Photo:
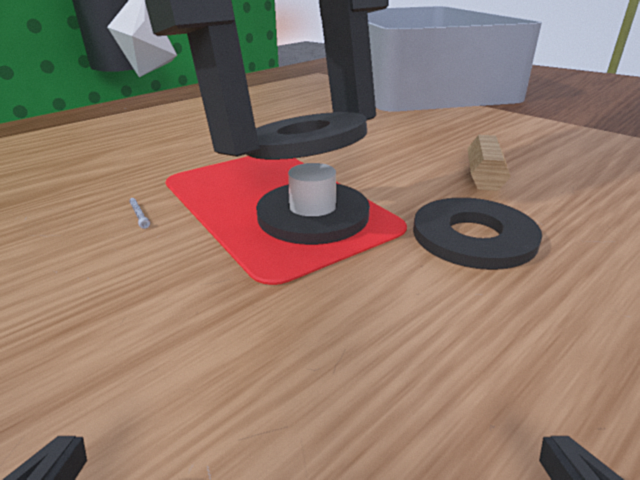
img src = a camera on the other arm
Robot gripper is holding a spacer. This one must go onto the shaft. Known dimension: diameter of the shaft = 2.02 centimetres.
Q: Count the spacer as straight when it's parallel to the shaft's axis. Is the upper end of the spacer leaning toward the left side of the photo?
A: Yes
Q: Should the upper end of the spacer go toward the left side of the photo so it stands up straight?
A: No
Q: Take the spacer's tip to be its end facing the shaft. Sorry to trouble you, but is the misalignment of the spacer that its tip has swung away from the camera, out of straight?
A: No
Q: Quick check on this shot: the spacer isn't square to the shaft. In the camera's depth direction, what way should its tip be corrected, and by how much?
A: Away from the camera, 5.7°
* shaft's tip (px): (312, 171)
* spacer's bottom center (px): (305, 140)
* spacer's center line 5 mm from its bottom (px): (303, 128)
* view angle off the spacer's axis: 76.9°
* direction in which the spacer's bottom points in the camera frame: [0.15, 0.89, 0.43]
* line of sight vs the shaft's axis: 67.1°
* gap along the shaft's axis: 14.1 mm
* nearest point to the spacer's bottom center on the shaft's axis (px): (311, 139)
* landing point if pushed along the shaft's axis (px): (306, 173)
